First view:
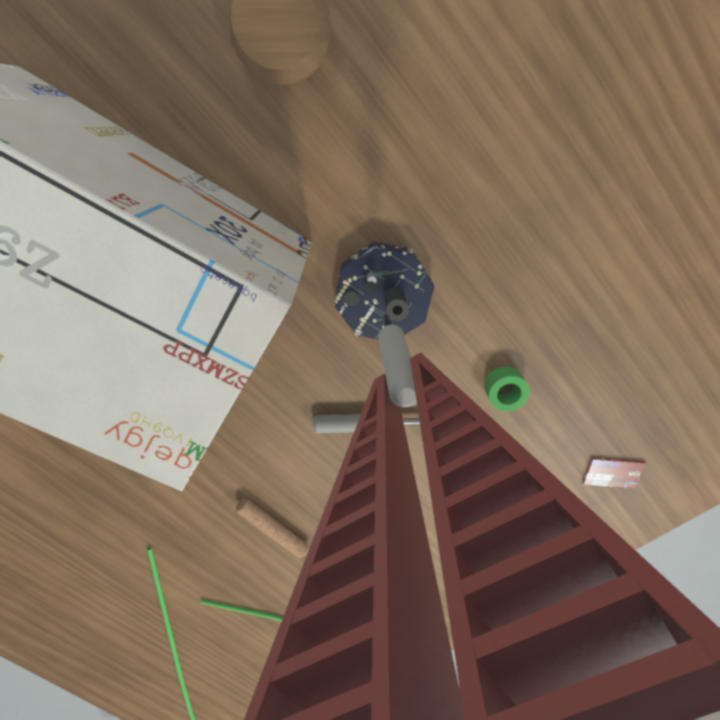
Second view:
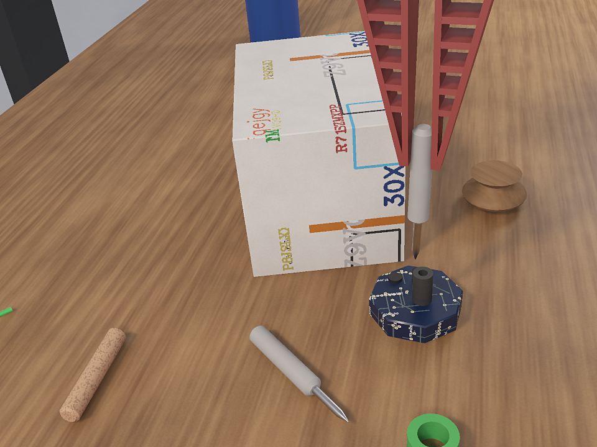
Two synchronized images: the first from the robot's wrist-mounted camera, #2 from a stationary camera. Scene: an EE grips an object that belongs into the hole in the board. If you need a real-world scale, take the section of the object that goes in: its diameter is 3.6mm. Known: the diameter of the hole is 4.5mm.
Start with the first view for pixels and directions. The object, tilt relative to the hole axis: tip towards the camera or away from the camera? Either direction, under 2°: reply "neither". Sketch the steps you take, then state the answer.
If it were straight, the object would be seen about 21° from end-on
It's seen about 20° from end-on
Its tail end leans 21 - 20 = 1° towards the camera, so its tip points away from the camera
Answer: neither
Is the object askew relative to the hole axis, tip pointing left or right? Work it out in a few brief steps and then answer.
Tip at [385, 314]
50 mm back along its center line: [398, 366]
If it were straight, that would be at [394, 369]
The difference has a component of 4.4 px right
At about 3.11 px/mm, that's 4.4 / 3.11 = 1.4 mm
Its tail end leans asin(1.4 / 50) = 2° that way, so its tip points left
Answer: Left
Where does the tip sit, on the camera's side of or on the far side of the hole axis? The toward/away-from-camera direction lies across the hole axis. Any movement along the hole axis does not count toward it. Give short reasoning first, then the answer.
The first view: tip at [385, 314], hole at [397, 310]
The second view: tip at [415, 259], hole at [422, 272]
Let g be the gap along the axis, d the offset away from the first view's camera, and s the offset to the right in the first view
s ≈ -5.2 mm
In the first view it looks 0.5 mm out along the axis: 0.35 g + 0.94 d + 0.03 s = 0.5
In the second view it looks 6.4 mm out along the axis: 0.77 g - 0.54 d - 0.34 s = 6.4
Solving: g = 5.2 mm, d = -1.2 mm
Answer: Camera's side
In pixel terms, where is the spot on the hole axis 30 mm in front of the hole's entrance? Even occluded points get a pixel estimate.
[404, 338]
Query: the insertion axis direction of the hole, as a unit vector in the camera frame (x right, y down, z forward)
[-0.01, -0.43, 0.90]
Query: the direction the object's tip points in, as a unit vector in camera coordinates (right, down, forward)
[-0.04, -0.42, 0.91]
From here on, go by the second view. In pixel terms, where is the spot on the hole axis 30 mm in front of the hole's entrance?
[424, 221]
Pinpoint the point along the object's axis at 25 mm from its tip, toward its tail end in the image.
[418, 215]
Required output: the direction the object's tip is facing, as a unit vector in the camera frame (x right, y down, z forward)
[0.05, 0.81, 0.59]
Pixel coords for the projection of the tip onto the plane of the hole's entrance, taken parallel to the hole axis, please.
[415, 267]
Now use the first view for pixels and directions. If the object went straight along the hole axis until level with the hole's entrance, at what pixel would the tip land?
[384, 310]
